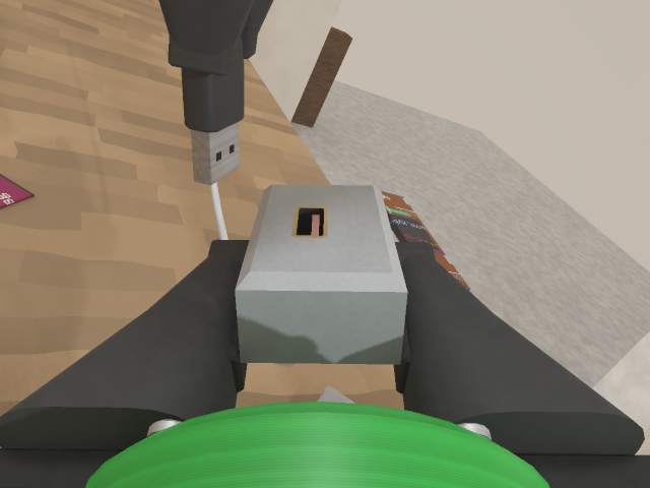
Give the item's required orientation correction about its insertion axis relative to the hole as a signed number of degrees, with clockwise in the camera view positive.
-22.2°

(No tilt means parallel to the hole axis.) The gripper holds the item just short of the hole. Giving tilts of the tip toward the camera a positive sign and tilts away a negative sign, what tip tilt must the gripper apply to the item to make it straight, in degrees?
+4.0°

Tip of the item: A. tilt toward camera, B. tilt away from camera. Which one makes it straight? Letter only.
A

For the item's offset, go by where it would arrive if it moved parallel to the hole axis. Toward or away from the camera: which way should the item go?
Toward the camera

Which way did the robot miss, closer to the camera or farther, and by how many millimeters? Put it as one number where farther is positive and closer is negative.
+26.1 mm

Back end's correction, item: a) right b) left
b

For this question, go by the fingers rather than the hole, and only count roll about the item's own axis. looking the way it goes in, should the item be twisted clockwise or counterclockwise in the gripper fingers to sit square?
counterclockwise

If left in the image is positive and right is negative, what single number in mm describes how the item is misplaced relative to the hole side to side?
+18.4 mm
